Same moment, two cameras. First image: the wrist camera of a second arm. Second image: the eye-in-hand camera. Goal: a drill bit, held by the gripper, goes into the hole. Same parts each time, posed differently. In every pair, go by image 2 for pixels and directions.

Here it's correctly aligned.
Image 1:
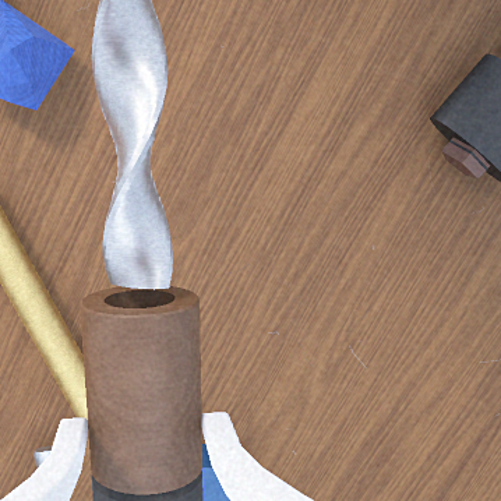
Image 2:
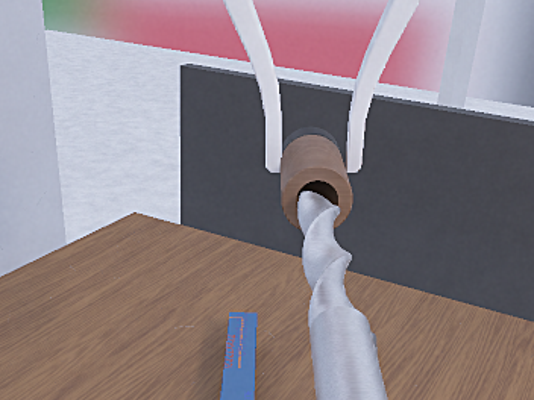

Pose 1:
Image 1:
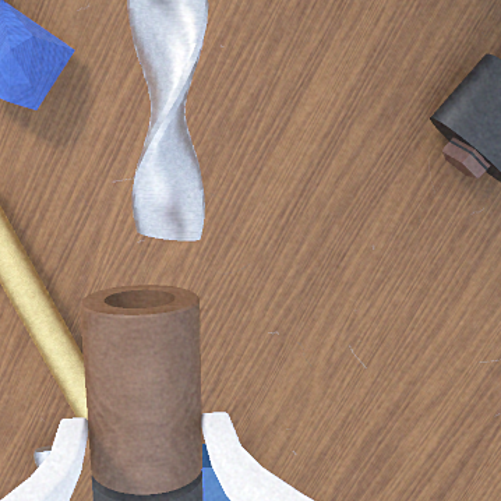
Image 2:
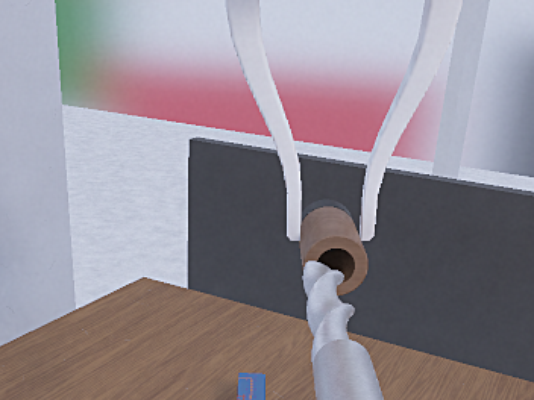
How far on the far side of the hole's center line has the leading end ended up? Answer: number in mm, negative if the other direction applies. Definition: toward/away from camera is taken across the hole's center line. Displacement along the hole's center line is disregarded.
-3

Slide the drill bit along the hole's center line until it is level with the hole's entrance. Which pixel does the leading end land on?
x=319, y=260

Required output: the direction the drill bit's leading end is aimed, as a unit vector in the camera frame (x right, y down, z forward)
[0.02, -0.34, 0.94]

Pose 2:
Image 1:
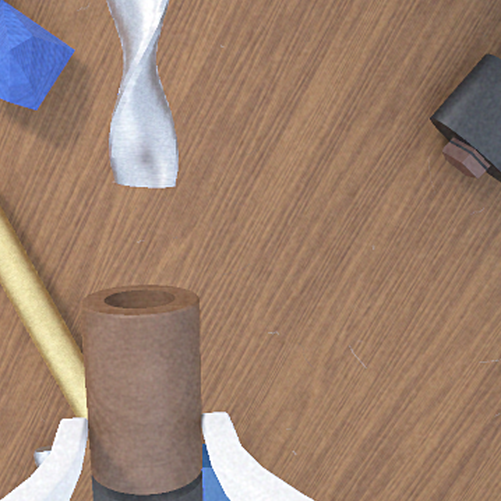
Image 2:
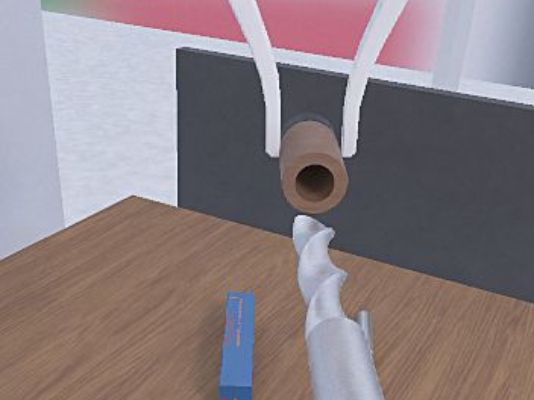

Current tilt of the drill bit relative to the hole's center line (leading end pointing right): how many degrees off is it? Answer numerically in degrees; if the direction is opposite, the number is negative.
-1

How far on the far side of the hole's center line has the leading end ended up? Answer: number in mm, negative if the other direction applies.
6

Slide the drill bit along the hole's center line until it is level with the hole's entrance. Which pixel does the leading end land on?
x=308, y=203

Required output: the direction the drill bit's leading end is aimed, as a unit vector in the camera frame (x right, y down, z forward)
[-0.01, -0.46, 0.89]

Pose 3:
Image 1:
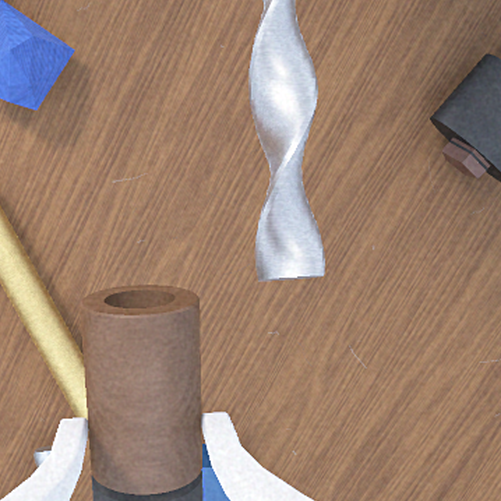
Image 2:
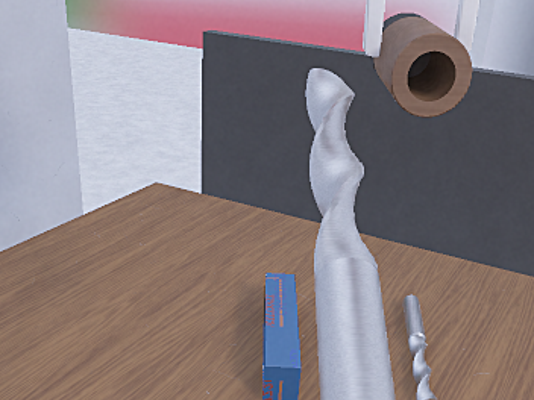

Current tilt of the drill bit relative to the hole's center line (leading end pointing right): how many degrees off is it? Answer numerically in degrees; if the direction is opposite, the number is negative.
1

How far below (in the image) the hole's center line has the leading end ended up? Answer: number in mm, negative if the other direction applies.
1

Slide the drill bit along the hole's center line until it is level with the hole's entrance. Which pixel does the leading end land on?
x=328, y=80

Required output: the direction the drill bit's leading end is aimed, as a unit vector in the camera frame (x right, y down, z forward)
[0.01, -0.76, 0.65]
